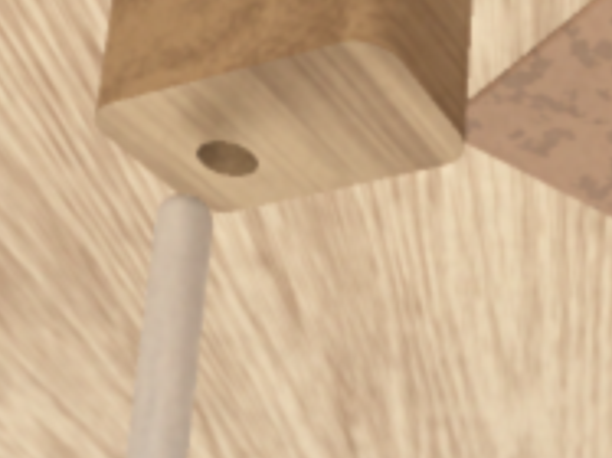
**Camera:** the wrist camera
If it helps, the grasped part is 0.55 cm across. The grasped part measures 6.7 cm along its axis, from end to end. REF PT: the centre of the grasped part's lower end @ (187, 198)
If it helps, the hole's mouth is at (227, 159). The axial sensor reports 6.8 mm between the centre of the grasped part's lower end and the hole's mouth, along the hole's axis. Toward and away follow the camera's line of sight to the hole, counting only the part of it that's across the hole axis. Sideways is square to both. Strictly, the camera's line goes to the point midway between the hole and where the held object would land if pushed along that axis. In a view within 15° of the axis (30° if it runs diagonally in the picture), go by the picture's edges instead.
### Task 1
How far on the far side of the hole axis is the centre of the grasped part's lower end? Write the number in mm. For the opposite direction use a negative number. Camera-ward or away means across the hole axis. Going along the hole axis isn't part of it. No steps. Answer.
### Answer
-2.4
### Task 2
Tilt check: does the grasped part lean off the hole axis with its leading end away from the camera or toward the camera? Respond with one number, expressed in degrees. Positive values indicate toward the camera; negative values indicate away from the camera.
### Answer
0.0
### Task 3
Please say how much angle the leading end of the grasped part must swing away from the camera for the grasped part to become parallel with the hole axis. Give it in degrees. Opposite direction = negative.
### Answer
0.0
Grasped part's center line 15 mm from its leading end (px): (171, 334)
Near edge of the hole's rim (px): (229, 142)
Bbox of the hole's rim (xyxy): [196, 141, 258, 176]
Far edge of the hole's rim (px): (225, 175)
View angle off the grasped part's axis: 59.2°
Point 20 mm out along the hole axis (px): (208, 333)
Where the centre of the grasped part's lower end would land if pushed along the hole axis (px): (194, 138)
